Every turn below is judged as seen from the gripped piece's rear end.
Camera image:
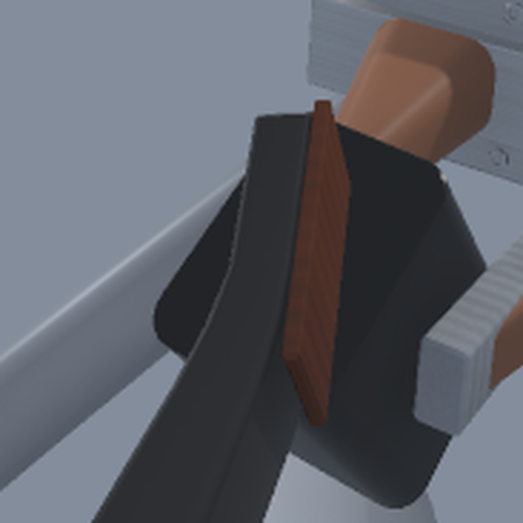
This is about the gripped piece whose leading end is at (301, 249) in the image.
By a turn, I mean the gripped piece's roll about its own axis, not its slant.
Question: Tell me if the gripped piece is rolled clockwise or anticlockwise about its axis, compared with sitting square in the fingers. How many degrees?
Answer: 4 deg anticlockwise
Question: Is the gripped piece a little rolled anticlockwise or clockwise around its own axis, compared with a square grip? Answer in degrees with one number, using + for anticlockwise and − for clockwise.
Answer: +4
